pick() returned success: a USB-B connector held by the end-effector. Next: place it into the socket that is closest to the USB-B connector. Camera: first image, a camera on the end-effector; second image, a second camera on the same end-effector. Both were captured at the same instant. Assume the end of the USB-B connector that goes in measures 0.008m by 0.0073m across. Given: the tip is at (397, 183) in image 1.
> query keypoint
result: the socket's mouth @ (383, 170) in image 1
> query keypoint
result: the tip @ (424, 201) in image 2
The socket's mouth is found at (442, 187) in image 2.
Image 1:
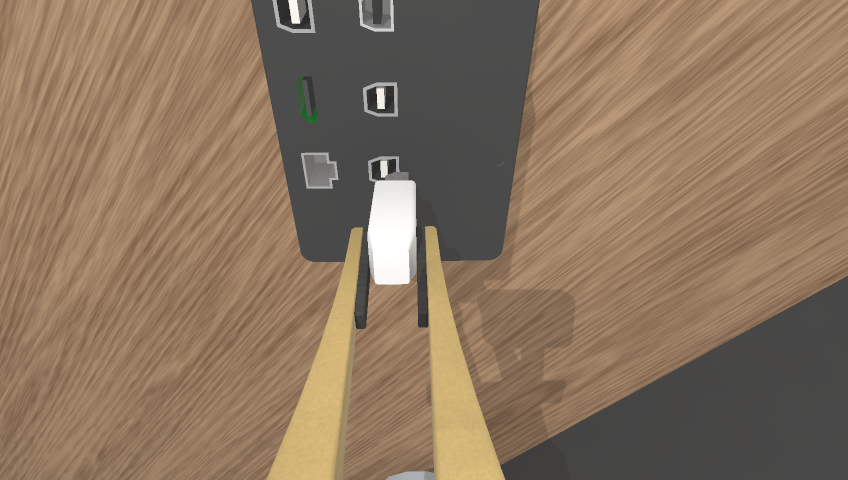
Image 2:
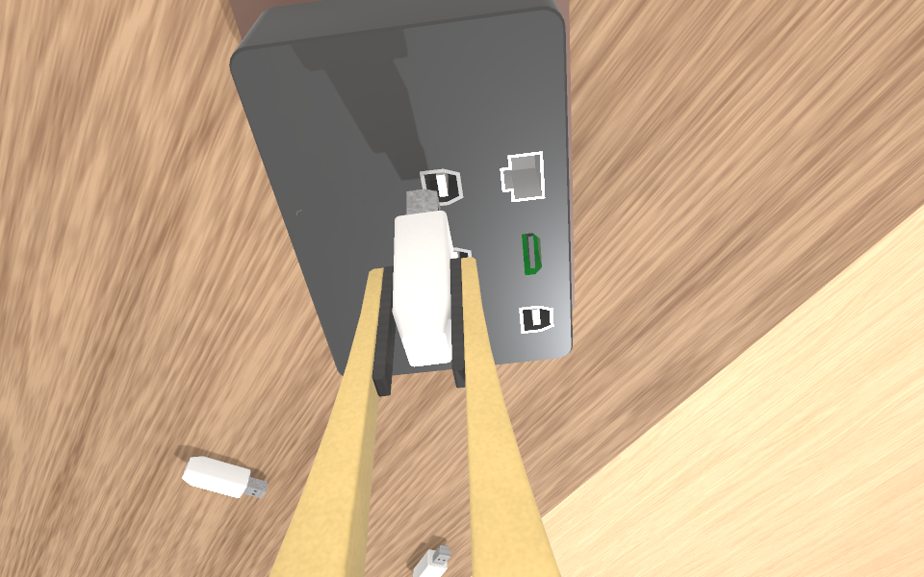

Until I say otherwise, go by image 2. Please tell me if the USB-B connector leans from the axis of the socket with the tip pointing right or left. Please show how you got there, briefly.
Tip at (424, 201)
30 mm back along its center line: (426, 290)
If it were straight, that would be at (421, 276)
The difference has a component of 5.0 px right
At about 4.67 px/mm, that's 5.0 / 4.67 = 1.1 mm
Its back end leans asin(1.1 / 30) = 2° that way, so its tip points left
Answer: left
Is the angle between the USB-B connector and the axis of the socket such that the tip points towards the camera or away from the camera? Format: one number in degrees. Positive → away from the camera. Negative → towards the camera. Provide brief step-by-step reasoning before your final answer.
If it were straight, the USB-B connector would be seen about 32° from end-on
It's seen about 40° from end-on
Its back end leans 40 - 32 = 8° away from the camera, so its tip points towards the camera
Answer: -8
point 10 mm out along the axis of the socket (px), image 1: (382, 188)
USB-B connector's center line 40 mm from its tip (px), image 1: (392, 253)
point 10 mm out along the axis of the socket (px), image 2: (442, 208)
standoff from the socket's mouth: 6.5 mm
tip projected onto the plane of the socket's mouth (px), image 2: (424, 187)
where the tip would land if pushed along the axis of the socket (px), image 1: (397, 172)
